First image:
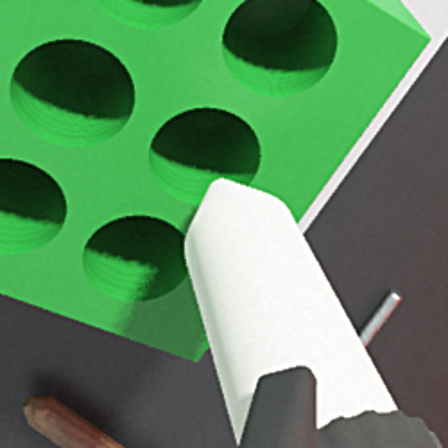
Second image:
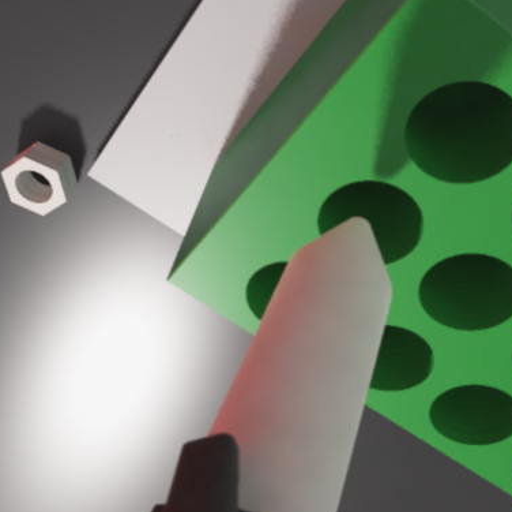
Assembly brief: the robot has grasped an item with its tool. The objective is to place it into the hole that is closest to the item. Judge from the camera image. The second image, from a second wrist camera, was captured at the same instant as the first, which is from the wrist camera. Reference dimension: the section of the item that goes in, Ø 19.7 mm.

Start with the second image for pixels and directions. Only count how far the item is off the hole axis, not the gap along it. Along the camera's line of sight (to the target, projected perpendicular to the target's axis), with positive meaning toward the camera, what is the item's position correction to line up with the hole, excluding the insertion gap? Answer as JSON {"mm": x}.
{"mm": -4.1}
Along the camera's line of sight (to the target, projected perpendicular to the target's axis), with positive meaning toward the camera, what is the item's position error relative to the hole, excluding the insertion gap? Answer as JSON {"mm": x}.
{"mm": 4.1}
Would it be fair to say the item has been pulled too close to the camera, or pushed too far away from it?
pulled
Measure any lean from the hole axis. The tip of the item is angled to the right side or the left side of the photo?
It is angled to the right side.
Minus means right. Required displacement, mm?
-2.3 mm
